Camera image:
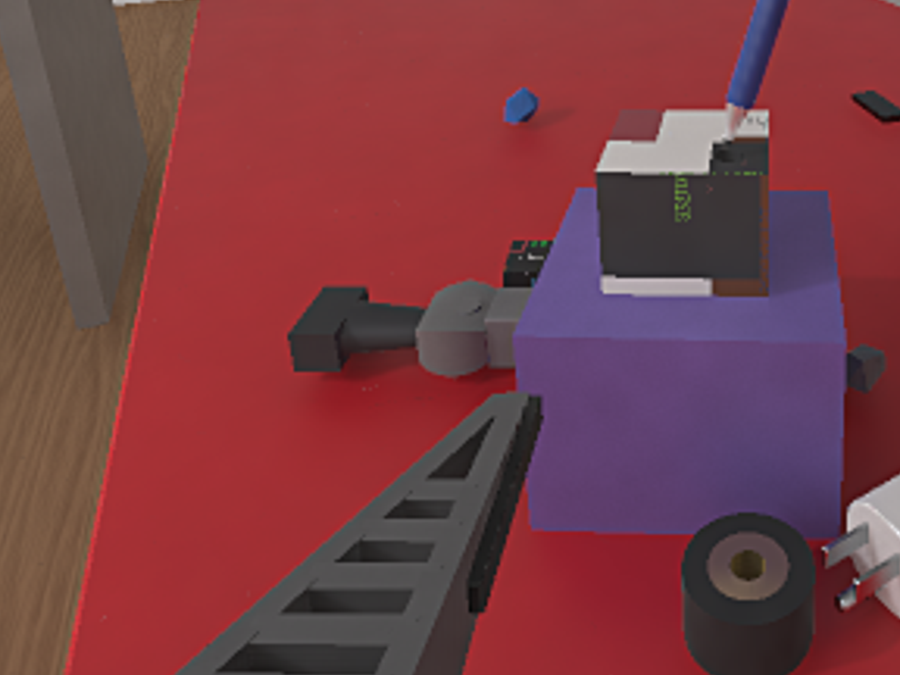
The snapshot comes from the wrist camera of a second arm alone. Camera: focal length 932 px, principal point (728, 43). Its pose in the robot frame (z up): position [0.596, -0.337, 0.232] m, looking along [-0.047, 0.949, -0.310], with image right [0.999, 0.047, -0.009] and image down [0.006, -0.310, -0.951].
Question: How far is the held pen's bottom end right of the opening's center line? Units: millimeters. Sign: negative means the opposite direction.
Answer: -1.4
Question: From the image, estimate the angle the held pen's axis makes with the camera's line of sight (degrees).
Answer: 66.2°
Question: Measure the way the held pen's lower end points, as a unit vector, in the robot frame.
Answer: [-0.30, -0.01, -0.95]
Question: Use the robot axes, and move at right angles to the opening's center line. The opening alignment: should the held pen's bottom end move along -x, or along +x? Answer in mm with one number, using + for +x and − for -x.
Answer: 1.3
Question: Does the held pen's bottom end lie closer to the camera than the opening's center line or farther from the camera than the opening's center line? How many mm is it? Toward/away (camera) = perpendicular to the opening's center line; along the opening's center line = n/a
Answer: Unclear from this view: probably between 8.0 mm closer and 2.0 mm farther. I'd look again from closer, or from another side.
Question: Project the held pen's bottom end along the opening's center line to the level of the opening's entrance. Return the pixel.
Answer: (724, 157)
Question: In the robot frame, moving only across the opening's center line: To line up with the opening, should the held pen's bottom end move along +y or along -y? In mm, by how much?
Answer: Hard to tell from this view: somewhere between 3.0 mm -y and 7.0 mm +y. I'd look again from closer, or from another side.
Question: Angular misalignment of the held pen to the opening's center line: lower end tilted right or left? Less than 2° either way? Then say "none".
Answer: Left
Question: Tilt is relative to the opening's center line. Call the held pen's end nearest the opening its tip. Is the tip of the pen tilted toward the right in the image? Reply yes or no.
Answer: no
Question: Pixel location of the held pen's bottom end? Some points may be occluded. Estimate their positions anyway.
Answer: (724, 149)
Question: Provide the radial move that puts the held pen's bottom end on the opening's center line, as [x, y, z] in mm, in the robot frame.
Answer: [1.3, 1.1, 0.0]
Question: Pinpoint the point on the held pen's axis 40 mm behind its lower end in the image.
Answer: (763, 29)
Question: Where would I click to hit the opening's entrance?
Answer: (728, 155)
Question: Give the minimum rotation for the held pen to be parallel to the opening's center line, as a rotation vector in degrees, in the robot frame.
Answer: [1, -17, 0]
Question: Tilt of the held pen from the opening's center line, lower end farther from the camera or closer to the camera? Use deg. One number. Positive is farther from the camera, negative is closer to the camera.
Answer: 0.3
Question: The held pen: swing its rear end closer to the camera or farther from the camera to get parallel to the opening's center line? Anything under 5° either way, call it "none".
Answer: none
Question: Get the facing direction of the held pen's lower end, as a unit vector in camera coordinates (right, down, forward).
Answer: [-0.29, 0.91, 0.30]
